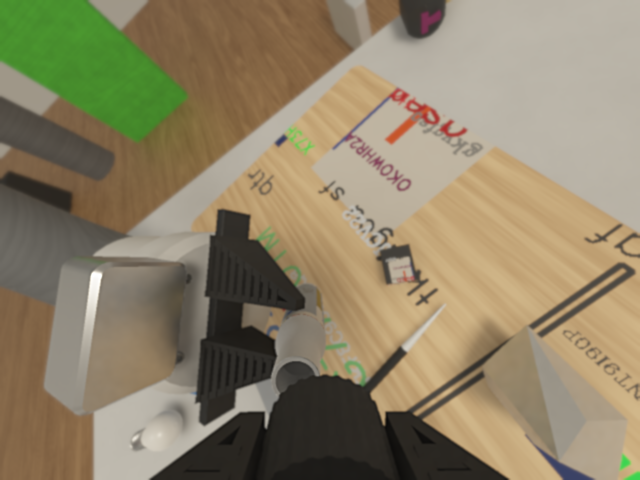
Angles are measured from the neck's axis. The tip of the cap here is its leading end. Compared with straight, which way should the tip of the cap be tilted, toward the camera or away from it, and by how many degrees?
Away from the camera, 7.0°

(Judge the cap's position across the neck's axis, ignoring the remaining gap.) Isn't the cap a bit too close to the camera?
Yes

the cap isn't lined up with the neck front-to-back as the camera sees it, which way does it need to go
back, away from the camera

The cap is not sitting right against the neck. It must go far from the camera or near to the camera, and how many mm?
Far from the camera, by 5.7 mm.

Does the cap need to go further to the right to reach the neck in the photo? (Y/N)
N

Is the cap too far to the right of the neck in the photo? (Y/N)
Y
